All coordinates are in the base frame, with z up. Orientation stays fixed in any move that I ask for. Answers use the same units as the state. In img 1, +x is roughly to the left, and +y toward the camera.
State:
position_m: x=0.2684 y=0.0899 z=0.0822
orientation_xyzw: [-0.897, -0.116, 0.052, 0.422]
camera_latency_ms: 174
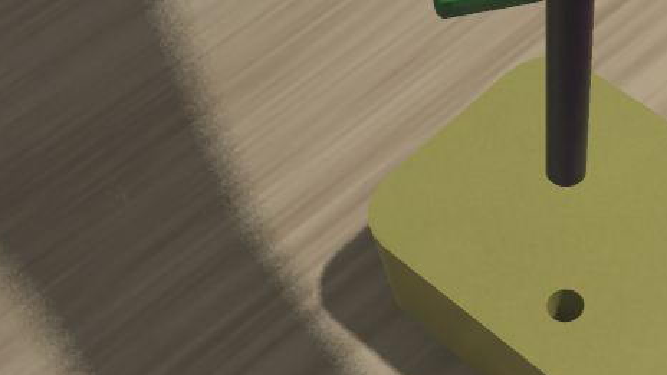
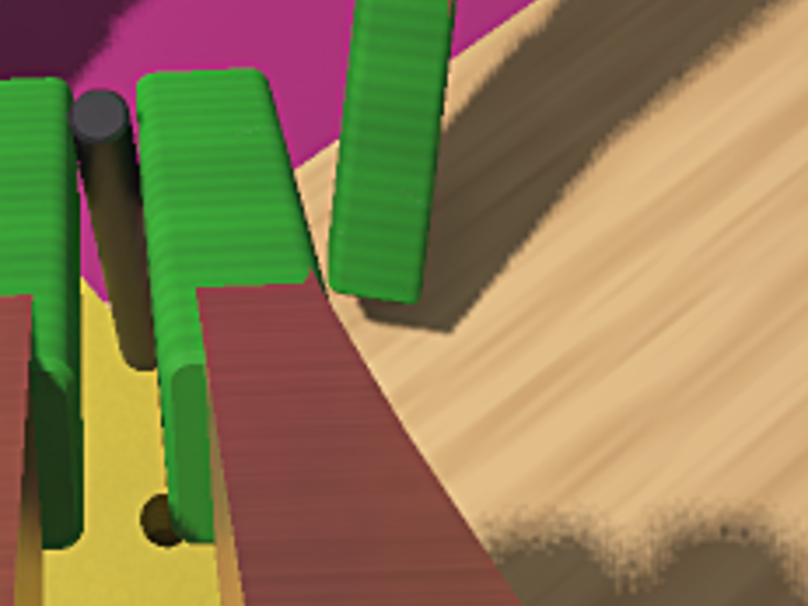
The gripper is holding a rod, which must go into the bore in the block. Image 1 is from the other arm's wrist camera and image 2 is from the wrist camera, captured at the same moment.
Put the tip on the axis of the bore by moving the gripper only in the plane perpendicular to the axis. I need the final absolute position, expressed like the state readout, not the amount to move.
x=0.2703 y=0.0876 z=0.0822
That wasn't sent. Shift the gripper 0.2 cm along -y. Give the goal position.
x=0.2684 y=0.0879 z=0.0822
